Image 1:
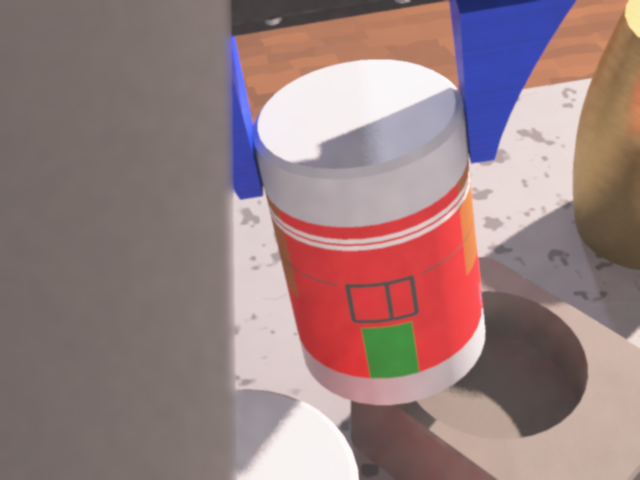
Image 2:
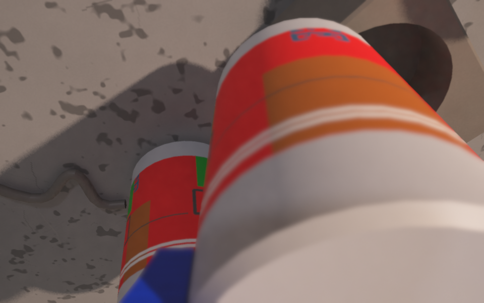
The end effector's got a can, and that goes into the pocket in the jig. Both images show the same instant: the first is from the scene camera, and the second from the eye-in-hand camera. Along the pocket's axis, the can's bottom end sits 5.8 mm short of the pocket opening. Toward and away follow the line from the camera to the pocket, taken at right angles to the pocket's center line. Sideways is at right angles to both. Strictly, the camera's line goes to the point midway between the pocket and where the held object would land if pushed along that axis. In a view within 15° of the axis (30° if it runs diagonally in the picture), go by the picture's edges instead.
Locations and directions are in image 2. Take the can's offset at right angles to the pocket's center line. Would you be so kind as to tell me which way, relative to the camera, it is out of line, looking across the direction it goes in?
Toward the camera
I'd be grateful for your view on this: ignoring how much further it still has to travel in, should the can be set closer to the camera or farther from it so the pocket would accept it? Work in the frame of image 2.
farther
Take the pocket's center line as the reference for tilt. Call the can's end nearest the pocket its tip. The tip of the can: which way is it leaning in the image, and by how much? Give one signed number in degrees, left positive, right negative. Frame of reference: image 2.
-2°
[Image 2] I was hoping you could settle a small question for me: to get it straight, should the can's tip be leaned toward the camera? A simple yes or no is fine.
Yes
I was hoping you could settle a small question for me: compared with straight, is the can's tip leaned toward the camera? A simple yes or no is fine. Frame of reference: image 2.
No
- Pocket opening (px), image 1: (493, 361)
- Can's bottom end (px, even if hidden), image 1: (393, 341)
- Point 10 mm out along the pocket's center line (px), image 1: (496, 342)
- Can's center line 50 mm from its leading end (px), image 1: (374, 224)
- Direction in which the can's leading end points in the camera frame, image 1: [0.16, 0.78, 0.61]
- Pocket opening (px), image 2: (374, 99)
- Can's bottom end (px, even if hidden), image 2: (298, 102)
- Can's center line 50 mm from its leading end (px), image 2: (325, 188)
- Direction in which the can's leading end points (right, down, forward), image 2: [0.00, -0.55, 0.83]
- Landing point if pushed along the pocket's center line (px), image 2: (295, 93)
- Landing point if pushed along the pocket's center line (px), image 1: (392, 352)
